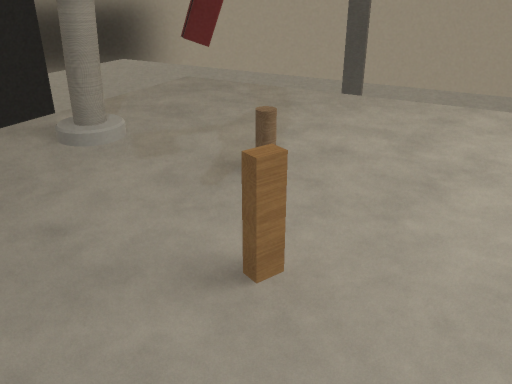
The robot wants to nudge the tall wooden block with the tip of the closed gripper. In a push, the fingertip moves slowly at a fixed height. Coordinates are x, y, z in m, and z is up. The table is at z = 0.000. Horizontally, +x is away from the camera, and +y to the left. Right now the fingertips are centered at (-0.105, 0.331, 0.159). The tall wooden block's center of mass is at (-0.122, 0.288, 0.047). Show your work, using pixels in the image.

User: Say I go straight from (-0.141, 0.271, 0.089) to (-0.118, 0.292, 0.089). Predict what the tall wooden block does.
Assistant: Center of mass: (264, 215)
Path: (293, 168) to (257, 154)
The push is 0.089 m up, and the edge of the base is 0.008 m past the center of mass.
Tipping takes table friction over about 0.1, and most tables have more.
Answer: It starts to tip over.
